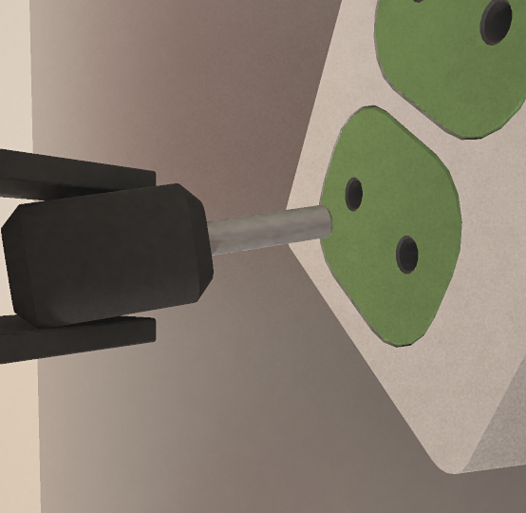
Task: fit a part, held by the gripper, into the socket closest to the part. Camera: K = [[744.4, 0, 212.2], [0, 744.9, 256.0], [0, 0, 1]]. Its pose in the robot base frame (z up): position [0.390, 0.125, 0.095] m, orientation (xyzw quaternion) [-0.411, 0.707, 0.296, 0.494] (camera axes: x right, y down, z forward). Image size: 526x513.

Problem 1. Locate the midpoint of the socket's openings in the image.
(378, 222)
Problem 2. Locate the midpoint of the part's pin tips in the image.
(302, 223)
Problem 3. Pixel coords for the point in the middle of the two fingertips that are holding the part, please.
(104, 256)
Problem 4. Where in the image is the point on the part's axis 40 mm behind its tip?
(20, 265)
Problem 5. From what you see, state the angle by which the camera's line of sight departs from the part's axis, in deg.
70 deg
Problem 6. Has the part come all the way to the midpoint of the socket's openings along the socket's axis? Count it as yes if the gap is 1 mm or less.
No
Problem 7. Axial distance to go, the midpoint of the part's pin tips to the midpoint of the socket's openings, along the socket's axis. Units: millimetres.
18.5 mm
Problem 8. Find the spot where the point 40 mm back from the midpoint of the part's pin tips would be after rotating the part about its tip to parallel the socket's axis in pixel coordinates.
(18, 222)
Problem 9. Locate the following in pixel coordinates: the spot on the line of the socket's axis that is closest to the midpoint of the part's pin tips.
(276, 222)
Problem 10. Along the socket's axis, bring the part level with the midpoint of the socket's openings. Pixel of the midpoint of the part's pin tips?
(411, 223)
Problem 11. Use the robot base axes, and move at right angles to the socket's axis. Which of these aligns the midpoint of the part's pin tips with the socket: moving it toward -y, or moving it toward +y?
+y
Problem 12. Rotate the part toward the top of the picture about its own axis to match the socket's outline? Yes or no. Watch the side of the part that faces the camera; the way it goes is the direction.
No
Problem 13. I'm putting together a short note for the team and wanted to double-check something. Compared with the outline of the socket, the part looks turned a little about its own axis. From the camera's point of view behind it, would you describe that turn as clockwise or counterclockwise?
Counterclockwise
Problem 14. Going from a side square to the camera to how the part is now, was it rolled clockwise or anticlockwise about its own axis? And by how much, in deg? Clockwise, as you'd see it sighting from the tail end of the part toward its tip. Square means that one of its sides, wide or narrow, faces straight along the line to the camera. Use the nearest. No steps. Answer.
Clockwise, 1 deg
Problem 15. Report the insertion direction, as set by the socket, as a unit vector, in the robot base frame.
[0.00, 0.00, -1.00]
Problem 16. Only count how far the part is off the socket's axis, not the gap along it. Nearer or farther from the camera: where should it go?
farther
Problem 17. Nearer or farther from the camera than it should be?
nearer
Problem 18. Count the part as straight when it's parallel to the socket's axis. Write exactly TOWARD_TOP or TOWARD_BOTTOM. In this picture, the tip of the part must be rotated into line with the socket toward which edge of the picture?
TOWARD_BOTTOM
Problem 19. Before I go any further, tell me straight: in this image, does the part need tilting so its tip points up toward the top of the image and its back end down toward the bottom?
No
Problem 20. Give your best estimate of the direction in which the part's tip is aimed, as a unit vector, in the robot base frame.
[0.07, -0.17, -0.98]
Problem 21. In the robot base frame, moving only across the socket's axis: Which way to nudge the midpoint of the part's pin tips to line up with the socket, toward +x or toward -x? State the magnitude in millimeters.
+x, 4.9 mm
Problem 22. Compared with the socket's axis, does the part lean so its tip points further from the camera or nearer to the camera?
Nearer
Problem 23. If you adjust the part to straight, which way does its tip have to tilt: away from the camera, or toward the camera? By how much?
Away from the camera, 6 degrees
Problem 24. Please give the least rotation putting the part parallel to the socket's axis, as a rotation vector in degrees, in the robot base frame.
[10, 4, 0]
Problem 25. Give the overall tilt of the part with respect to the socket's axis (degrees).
10 deg
